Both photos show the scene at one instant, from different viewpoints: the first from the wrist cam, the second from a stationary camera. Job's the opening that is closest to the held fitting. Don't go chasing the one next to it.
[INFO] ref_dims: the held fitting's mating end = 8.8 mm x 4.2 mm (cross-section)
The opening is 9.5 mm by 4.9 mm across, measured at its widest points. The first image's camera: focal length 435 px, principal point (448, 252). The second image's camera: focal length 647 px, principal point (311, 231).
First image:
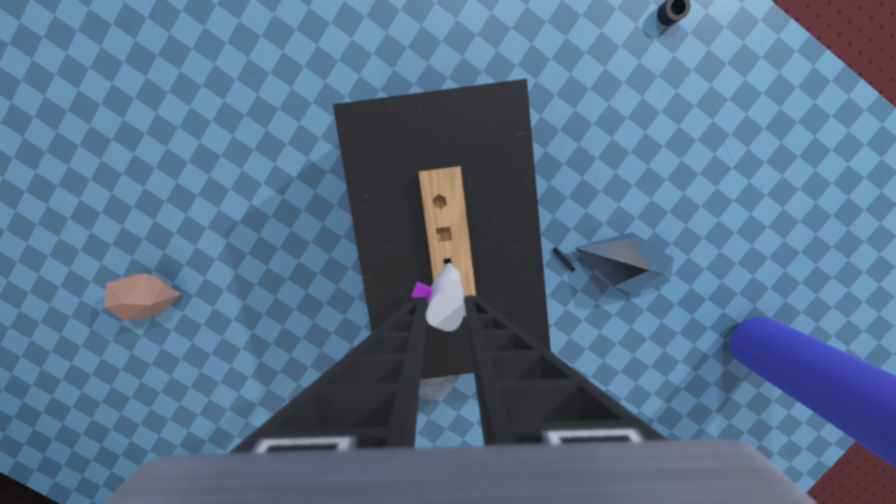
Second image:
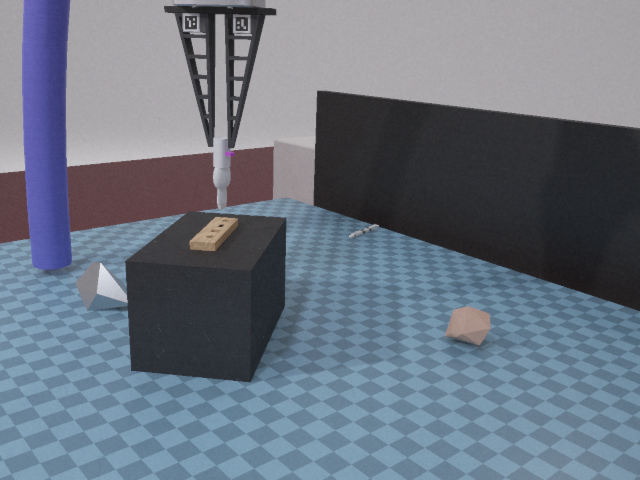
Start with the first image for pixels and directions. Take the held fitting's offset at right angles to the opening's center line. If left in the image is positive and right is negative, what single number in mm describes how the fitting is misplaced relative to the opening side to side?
+1.5 mm
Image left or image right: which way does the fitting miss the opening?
Image left
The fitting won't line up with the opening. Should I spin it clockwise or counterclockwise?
Spin it 30.3° counterclockwise.
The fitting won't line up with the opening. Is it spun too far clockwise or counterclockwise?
It's spun 30.3° too far clockwise.
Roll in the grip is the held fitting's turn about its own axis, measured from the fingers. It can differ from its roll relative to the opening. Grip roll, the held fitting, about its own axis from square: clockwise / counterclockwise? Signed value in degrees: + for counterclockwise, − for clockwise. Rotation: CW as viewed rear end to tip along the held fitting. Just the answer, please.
-24.4
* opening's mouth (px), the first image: (448, 265)
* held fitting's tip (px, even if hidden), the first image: (445, 271)
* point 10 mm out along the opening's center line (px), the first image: (448, 269)
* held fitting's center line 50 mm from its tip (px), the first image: (445, 296)
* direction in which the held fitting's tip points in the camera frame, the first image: [-0.01, -0.19, 0.98]
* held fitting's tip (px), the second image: (222, 208)
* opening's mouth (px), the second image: (221, 225)
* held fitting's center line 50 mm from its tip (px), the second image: (221, 160)
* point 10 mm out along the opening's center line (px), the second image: (221, 216)
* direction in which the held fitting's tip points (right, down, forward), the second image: [-0.04, 0.96, 0.29]
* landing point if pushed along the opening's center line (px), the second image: (222, 226)
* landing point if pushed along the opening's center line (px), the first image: (445, 264)
